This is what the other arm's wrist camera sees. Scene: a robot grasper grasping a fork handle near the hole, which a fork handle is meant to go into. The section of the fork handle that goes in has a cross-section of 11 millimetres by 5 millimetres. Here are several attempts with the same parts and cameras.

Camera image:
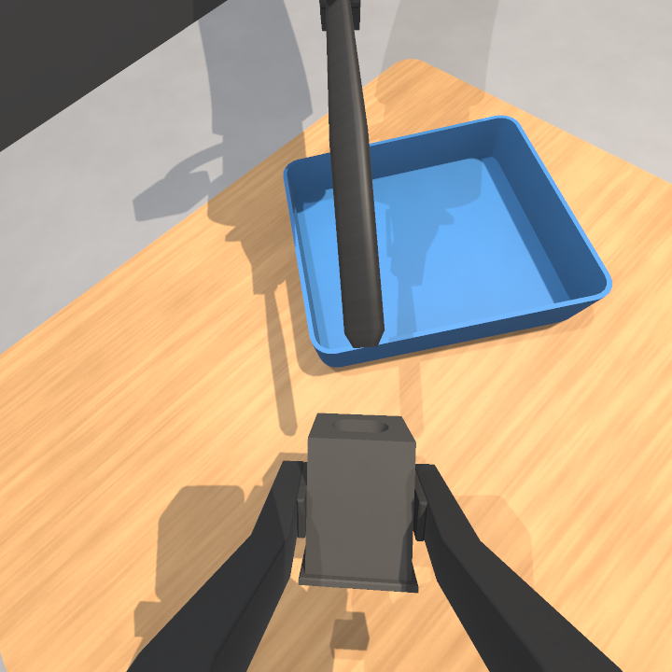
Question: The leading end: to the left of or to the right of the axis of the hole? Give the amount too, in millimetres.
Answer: 0.8 mm right

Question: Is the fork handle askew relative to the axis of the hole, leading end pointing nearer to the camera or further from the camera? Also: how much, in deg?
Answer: 4 deg nearer

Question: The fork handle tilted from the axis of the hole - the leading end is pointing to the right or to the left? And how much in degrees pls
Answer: 6 deg right

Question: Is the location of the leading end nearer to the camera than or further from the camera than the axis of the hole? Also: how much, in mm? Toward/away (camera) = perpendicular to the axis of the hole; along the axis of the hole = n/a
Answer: 8.6 mm nearer

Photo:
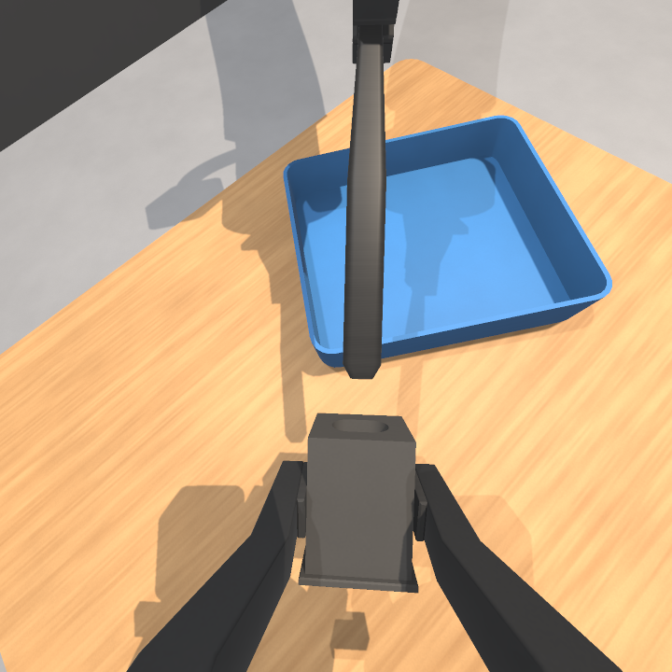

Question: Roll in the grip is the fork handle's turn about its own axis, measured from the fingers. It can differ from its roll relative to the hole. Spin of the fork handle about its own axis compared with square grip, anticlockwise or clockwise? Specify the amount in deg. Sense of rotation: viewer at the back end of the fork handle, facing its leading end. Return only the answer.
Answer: 0 deg

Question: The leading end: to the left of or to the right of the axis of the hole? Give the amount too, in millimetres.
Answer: 0.0 mm

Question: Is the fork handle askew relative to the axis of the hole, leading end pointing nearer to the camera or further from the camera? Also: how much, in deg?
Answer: 0 deg

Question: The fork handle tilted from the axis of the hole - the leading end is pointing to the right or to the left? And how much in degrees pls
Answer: 0 deg

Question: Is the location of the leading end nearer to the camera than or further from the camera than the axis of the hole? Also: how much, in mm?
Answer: 0.0 mm

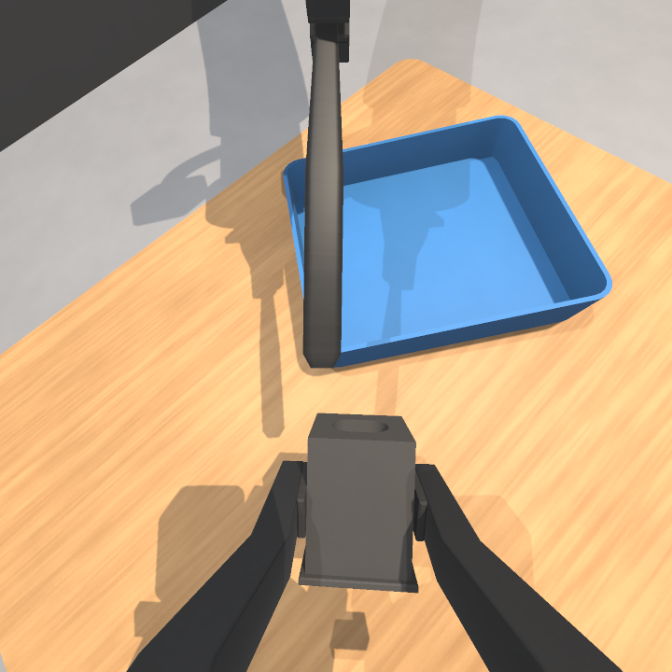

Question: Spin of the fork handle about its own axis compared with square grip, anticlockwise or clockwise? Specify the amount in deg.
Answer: 8 deg anticlockwise

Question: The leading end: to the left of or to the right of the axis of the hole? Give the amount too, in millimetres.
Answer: 11.5 mm left

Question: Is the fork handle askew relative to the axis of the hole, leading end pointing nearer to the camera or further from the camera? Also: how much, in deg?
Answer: 2 deg nearer

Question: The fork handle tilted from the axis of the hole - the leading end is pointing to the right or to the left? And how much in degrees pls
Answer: 1 deg right

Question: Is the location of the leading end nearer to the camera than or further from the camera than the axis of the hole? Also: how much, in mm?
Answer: 0.3 mm nearer

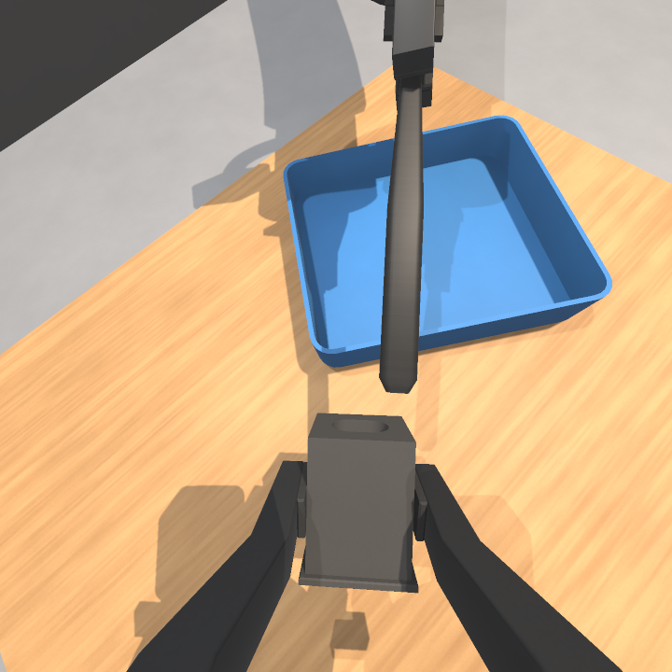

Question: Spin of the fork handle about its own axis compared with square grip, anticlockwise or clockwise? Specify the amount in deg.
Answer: 14 deg anticlockwise

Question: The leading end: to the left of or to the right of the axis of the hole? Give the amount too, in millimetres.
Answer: 10.4 mm right

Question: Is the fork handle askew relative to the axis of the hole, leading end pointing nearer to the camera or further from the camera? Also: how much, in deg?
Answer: 6 deg nearer

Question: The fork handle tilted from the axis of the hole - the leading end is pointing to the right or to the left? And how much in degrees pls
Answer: 1 deg left

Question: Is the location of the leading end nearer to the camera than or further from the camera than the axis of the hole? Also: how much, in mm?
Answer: 2.3 mm further

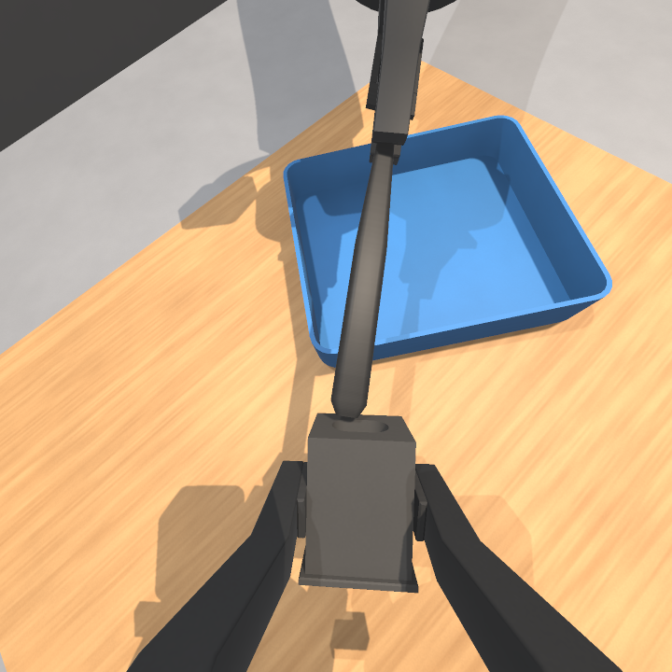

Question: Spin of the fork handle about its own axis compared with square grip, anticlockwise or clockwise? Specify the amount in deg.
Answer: 7 deg anticlockwise

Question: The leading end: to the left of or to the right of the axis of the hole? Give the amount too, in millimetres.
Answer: 4.0 mm left

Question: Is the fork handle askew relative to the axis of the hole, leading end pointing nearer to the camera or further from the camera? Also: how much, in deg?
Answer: 14 deg nearer

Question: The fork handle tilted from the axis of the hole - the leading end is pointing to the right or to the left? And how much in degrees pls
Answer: 7 deg left

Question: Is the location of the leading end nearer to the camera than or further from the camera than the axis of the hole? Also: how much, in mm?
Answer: 2.2 mm further
